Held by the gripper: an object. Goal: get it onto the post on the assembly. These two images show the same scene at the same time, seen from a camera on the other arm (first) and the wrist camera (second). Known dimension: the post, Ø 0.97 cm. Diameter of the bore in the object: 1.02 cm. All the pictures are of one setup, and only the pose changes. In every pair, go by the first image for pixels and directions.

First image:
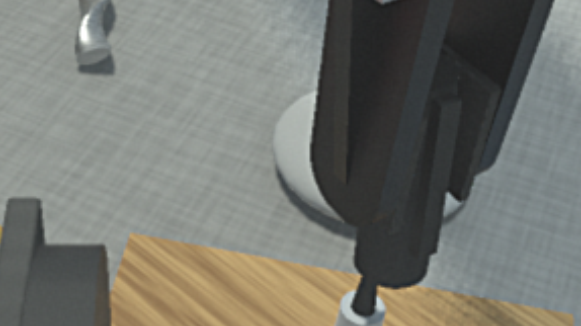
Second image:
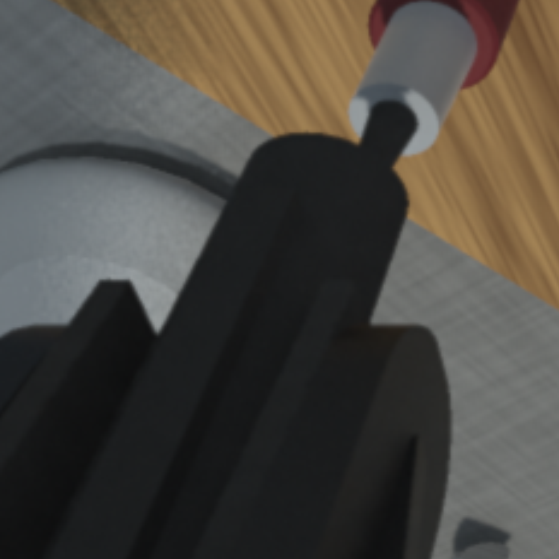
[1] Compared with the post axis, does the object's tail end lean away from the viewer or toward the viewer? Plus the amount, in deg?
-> 4.3° away

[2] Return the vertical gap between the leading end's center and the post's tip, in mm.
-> 5

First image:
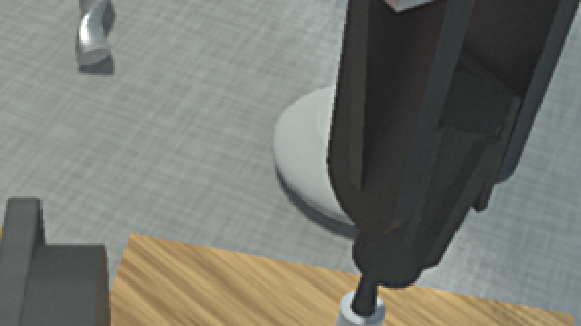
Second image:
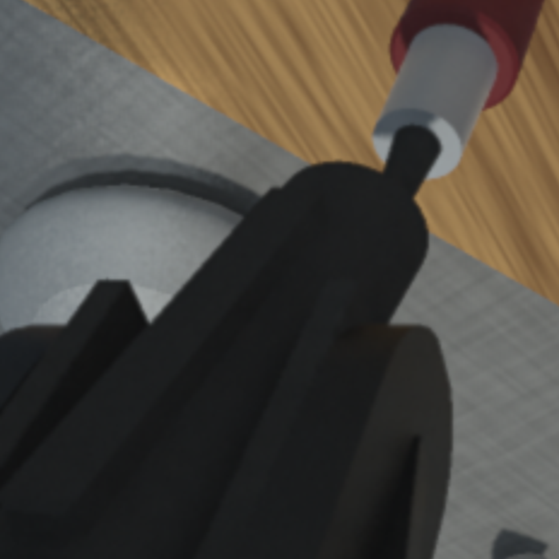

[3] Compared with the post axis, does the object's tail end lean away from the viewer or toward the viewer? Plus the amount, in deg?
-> 4.1° toward

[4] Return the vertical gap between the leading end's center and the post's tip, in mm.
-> 4

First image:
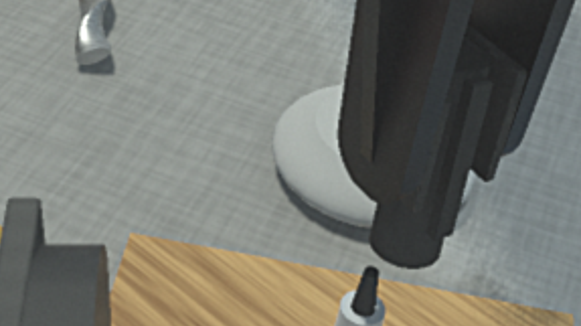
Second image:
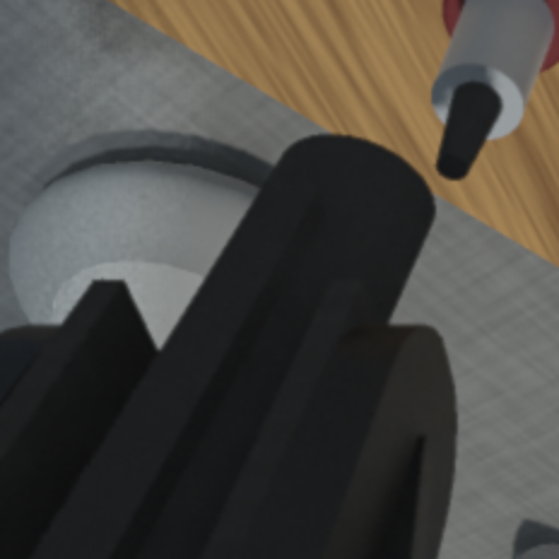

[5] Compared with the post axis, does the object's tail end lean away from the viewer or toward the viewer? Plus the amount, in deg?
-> 7.5° away

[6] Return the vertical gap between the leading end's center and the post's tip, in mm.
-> 3

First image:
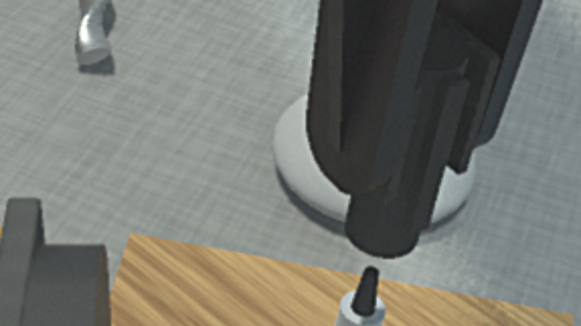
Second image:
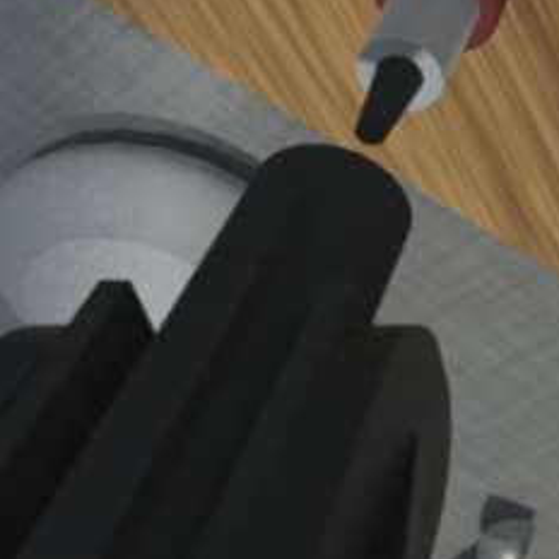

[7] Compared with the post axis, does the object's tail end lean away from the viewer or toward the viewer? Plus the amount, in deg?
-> 0.0°

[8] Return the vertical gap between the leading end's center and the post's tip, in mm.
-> 11
